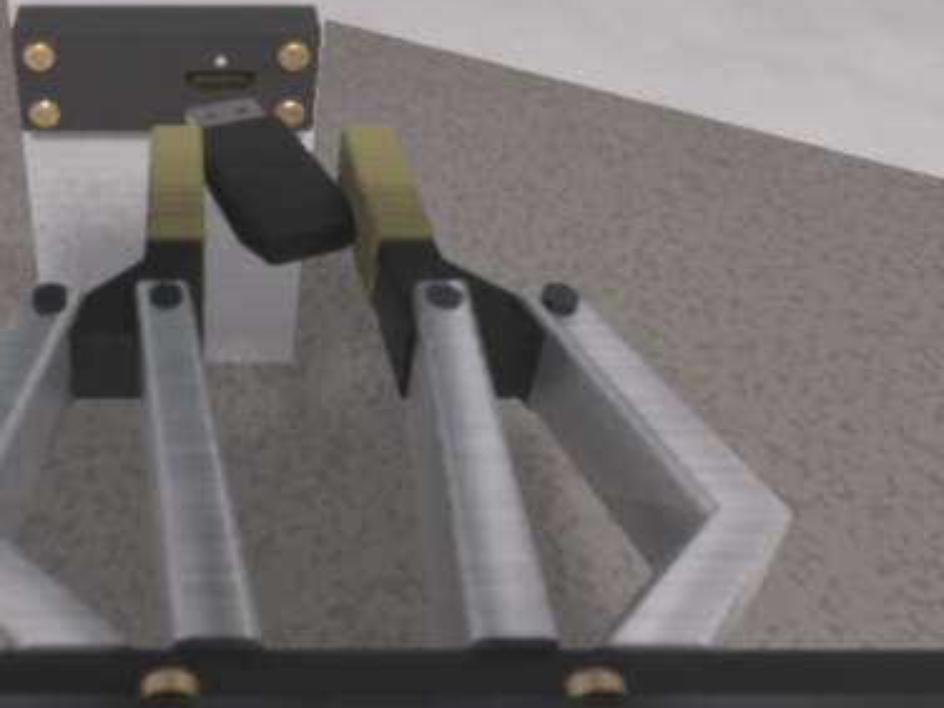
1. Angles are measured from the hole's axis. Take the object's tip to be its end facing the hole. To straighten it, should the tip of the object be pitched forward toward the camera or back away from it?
The tip should be pitched forward toward the camera.
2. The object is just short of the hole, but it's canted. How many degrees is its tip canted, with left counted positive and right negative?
+18°
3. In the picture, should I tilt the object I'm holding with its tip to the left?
No
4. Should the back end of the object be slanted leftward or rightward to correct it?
It should be slanted leftward.
